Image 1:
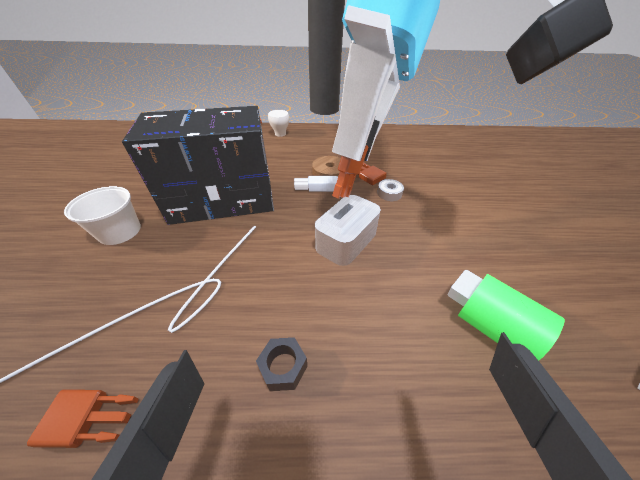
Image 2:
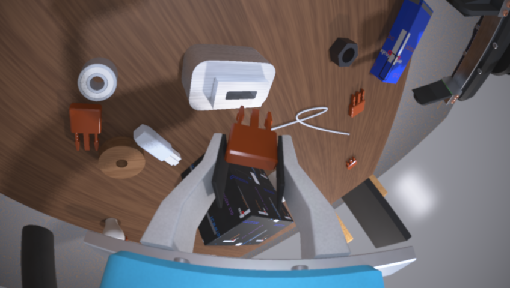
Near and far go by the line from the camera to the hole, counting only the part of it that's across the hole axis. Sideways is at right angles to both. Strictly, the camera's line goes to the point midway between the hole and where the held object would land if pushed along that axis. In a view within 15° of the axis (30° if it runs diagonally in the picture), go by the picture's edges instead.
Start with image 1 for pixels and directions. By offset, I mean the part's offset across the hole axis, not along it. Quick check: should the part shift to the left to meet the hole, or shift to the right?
It should shift to the right.
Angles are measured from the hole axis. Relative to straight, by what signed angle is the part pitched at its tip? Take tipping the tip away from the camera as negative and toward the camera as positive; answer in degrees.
+25°
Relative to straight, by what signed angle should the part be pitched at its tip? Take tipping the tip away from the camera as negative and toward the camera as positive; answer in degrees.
-25°
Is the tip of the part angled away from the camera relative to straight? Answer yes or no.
no
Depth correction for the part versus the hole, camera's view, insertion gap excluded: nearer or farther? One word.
farther
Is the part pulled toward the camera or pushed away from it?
pulled
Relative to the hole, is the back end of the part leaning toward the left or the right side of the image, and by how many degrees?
Toward the right side, 14 degrees
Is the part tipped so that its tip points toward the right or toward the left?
Its tip points toward the left.
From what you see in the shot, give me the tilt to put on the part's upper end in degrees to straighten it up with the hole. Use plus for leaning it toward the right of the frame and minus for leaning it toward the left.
-14°
